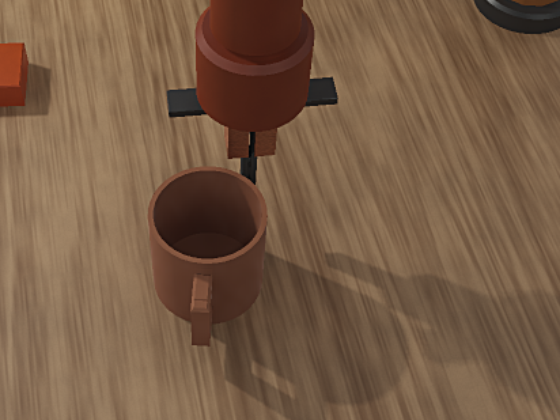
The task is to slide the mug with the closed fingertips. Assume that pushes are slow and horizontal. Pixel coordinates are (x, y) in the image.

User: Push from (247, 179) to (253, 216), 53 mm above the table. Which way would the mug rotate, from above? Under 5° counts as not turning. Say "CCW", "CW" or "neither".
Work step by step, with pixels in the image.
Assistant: In the image, it goes mostly down.
The center of mass is at (207, 258). Projected to the push's height, it's at (207, 242).
The push's line passes right of the center of mass.
Pushing down, right of the center of mass, turns it clockwise.
Answer: CW
